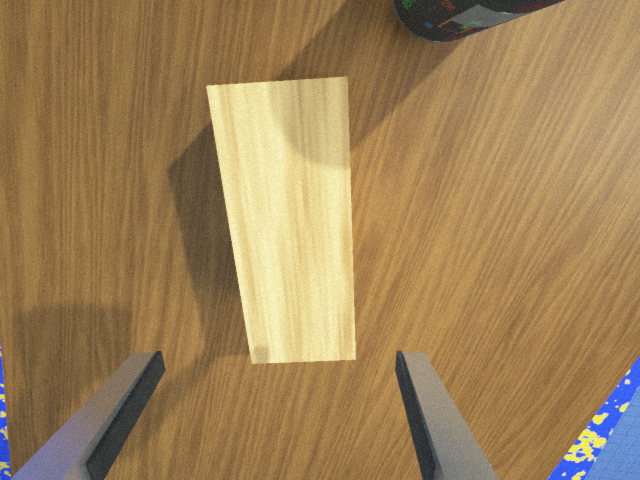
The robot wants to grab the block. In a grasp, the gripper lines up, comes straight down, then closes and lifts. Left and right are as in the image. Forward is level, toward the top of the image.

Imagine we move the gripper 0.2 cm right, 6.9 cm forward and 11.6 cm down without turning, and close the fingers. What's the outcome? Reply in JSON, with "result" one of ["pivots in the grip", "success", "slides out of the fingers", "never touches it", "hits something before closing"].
{"result": "hits something before closing"}

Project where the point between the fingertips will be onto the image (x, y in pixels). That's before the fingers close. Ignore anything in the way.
[303, 81]

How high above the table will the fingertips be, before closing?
1.6 cm

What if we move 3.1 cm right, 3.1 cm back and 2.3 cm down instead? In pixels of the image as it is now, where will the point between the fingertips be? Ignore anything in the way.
[377, 387]

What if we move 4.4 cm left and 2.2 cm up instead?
[57, 430]

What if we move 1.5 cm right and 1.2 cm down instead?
[334, 332]
